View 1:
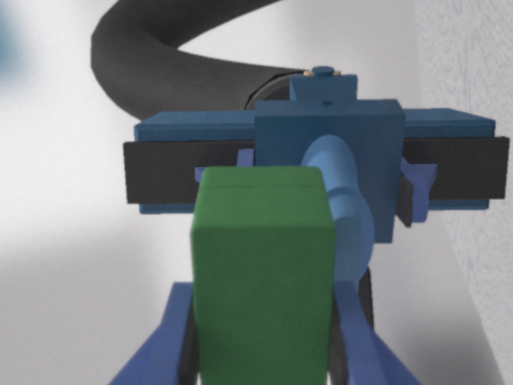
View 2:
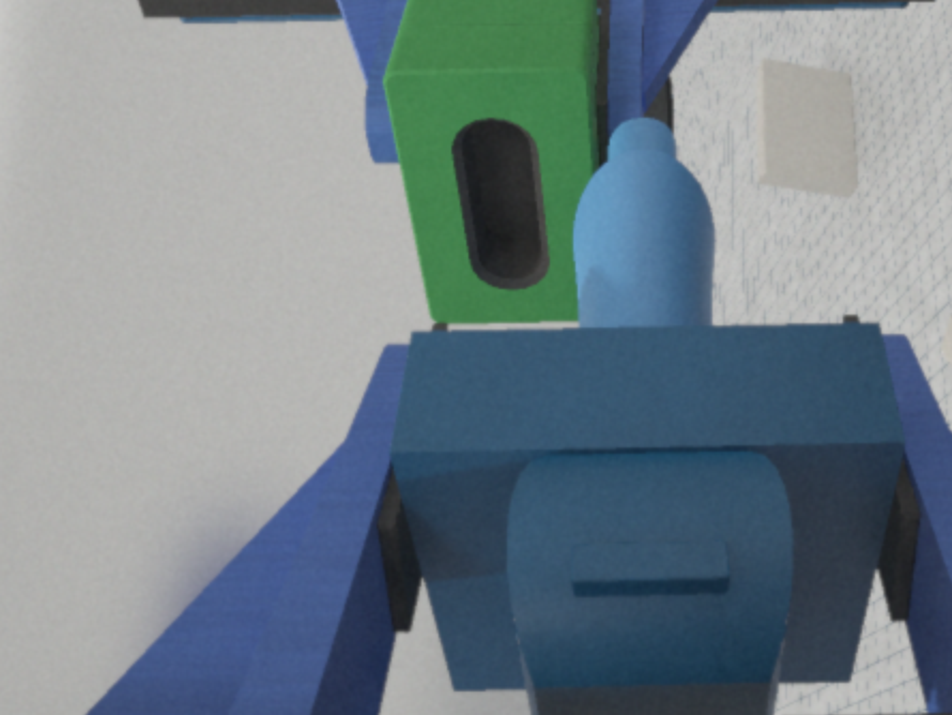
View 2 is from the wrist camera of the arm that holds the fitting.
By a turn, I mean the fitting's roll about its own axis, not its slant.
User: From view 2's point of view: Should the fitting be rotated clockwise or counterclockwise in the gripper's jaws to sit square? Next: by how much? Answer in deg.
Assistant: 0 deg

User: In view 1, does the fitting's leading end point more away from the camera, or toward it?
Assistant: Toward
